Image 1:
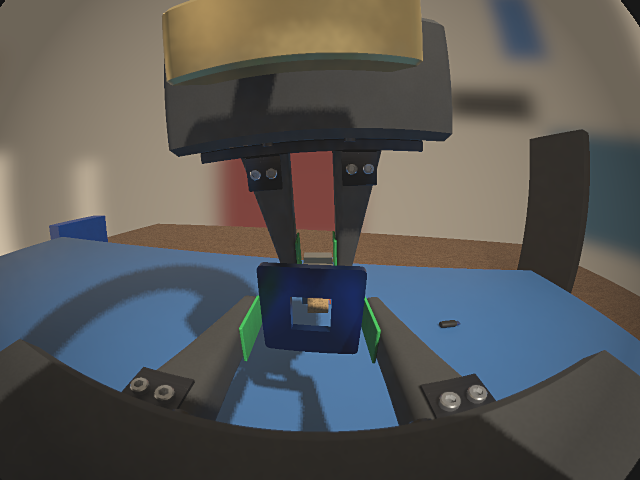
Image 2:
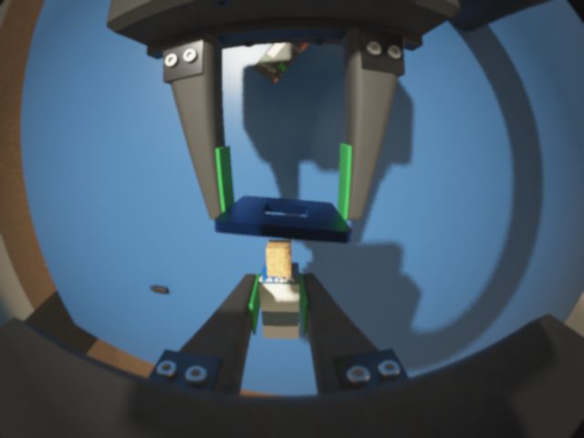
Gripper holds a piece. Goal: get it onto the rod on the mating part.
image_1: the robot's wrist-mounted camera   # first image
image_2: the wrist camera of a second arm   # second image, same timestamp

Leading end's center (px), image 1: [311, 309]
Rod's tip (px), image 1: [318, 304]
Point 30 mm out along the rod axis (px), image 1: [318, 341]
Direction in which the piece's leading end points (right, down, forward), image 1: [0.10, -0.31, 0.95]
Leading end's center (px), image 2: [284, 219]
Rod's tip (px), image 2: [279, 244]
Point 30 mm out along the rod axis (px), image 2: [277, 179]
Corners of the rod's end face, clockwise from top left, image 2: [268, 239], [291, 239], [290, 248], [266, 248]
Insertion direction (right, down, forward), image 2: [0.02, 0.96, 0.29]
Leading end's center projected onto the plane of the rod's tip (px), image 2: [285, 248]
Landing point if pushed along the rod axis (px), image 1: [312, 295]

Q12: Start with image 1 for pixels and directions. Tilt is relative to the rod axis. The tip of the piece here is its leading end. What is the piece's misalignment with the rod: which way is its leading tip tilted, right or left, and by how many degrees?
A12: Right, 5.0 degrees

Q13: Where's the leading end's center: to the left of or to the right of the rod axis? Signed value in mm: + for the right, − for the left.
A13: -3.1

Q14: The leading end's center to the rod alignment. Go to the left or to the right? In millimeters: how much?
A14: 3.1 mm right

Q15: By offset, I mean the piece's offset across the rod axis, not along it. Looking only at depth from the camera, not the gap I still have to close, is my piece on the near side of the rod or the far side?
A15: It's on the near side.

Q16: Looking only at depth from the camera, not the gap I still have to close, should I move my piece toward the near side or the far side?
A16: Toward the far side.
